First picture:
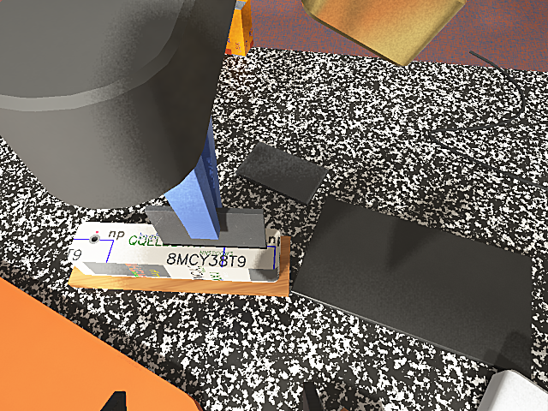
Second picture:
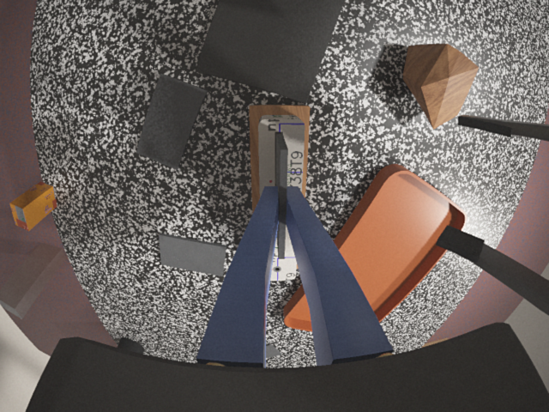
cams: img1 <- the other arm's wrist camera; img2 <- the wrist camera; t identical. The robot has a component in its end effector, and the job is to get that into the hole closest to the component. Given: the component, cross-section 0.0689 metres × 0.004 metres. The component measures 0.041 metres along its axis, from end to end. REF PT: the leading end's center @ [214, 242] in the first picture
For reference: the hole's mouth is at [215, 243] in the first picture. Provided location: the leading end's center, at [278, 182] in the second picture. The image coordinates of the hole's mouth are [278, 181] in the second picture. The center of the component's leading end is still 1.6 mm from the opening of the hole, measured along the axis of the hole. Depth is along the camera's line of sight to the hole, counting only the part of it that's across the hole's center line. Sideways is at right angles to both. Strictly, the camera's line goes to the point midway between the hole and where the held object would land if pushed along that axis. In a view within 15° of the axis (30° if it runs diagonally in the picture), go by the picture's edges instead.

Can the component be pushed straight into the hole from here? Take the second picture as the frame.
Yes. It's lined up and straight, so push it straight in.
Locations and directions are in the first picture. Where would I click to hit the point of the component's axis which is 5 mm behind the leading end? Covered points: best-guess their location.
[213, 239]
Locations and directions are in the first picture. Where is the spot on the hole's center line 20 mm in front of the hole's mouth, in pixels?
[210, 228]
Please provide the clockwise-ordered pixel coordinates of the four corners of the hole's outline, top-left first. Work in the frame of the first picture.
[164, 238], [267, 242], [267, 249], [163, 245]
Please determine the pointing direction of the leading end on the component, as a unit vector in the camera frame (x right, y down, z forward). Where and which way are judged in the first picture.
[0.02, 0.56, 0.83]
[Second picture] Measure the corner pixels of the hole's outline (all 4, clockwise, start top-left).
[275, 131], [282, 131], [281, 223], [274, 223]
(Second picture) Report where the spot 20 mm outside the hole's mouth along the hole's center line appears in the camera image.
[280, 193]
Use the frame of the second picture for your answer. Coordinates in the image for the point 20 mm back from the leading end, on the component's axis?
[280, 194]
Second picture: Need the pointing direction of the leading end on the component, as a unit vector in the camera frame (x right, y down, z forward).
[-0.04, -0.48, 0.88]
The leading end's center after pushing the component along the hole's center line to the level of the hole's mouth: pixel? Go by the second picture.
[278, 181]
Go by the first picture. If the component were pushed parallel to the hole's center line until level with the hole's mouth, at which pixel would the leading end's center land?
[215, 244]
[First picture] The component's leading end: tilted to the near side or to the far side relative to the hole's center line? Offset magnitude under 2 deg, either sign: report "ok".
ok
